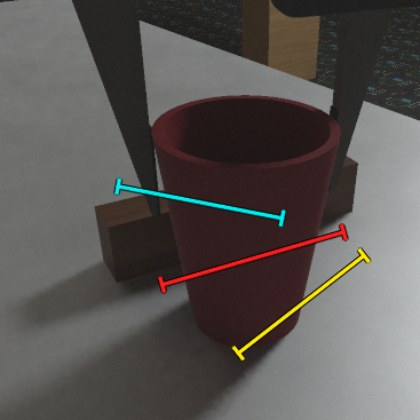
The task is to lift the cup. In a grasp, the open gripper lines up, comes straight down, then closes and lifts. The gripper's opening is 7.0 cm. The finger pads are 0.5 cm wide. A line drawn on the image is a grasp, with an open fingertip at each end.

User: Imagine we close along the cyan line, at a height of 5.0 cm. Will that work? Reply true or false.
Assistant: true
